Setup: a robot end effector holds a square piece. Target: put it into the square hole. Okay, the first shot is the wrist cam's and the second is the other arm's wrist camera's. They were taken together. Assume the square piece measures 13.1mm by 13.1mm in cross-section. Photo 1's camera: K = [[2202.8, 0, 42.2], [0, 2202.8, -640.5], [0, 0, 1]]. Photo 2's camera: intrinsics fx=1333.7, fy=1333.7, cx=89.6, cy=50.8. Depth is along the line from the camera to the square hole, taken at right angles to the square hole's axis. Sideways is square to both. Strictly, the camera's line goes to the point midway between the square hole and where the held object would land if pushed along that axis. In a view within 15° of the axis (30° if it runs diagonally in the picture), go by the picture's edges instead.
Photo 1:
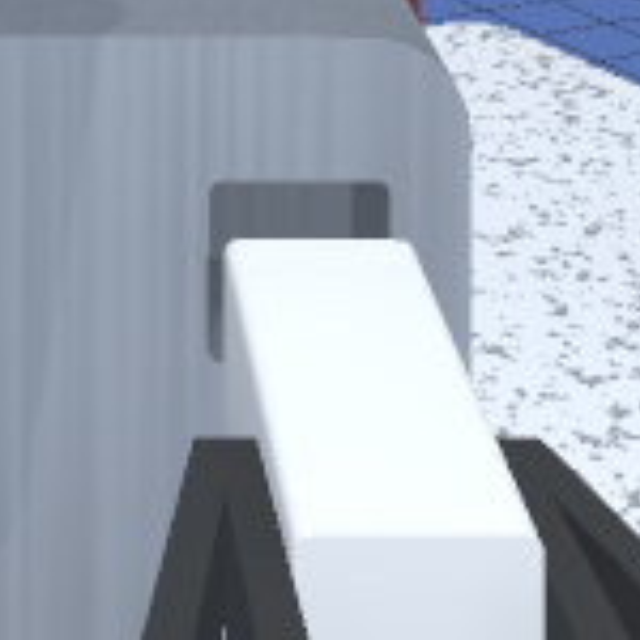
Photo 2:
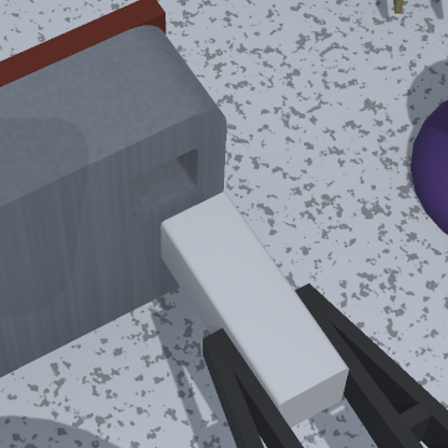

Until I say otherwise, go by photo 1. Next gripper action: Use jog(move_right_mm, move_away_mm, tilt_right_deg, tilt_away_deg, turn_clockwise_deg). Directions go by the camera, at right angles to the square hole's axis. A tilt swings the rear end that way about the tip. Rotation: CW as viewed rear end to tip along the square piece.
jog(0.0, -0.1, 0, 0, 0)

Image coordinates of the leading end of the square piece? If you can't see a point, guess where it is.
(318, 334)

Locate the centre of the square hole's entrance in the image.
(299, 271)

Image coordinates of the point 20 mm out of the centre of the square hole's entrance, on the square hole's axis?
(339, 404)

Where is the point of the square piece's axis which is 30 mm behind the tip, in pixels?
(393, 582)

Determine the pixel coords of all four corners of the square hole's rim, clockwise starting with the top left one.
(208, 180), (391, 180), (390, 363), (207, 363)

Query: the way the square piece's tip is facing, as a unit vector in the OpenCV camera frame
[-0.01, -0.01, 1.00]

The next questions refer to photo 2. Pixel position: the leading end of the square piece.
(193, 225)

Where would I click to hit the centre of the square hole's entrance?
(165, 183)

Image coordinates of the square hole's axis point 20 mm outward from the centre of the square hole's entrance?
(222, 269)

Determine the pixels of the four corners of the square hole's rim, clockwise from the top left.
(131, 178), (197, 147), (197, 187), (133, 218)

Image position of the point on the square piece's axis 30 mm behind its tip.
(286, 365)

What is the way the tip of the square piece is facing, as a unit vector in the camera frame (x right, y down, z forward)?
[-0.46, -0.69, 0.56]

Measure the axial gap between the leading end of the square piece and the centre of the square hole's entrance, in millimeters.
10.0 mm

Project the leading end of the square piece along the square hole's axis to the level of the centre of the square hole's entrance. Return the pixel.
(165, 183)

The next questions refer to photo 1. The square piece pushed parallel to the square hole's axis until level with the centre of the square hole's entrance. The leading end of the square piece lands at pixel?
(299, 272)
